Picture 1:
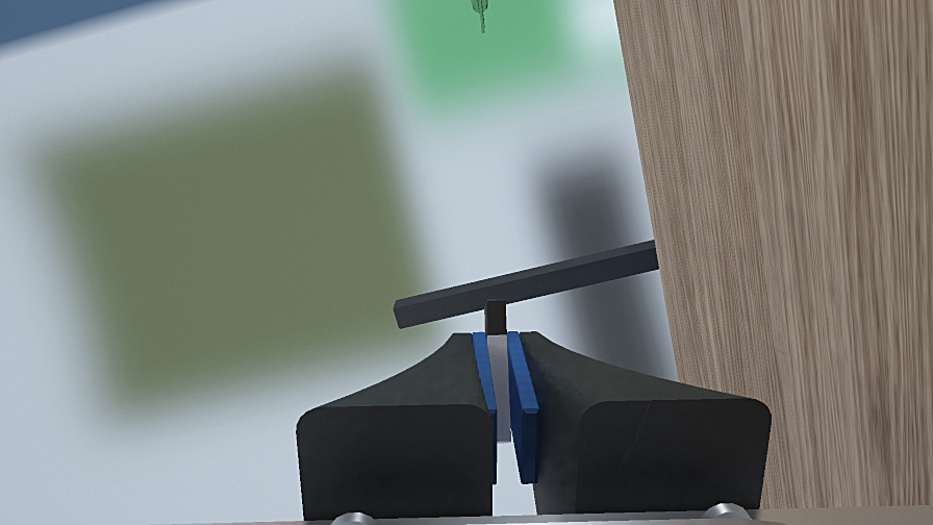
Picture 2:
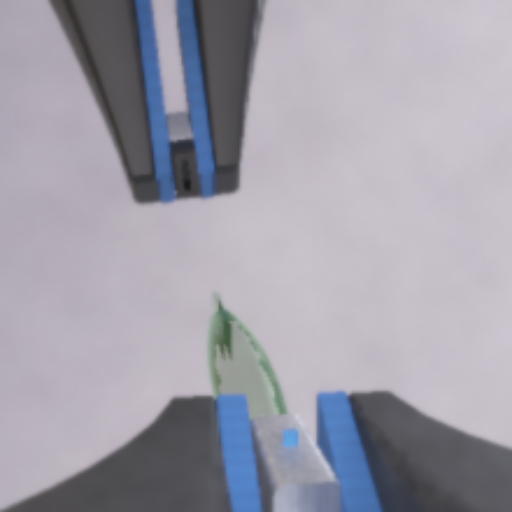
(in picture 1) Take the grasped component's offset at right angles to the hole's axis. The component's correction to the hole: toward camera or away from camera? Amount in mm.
Away from camera, 1 mm.
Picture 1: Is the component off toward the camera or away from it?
toward
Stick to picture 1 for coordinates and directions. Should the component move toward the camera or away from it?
away
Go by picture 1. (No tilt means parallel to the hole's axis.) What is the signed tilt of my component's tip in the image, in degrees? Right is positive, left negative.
4.4°
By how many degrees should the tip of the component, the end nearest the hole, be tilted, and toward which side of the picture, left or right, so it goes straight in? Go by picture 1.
4.4° to the left
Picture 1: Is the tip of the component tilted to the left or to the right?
The tip is tilted to the right.
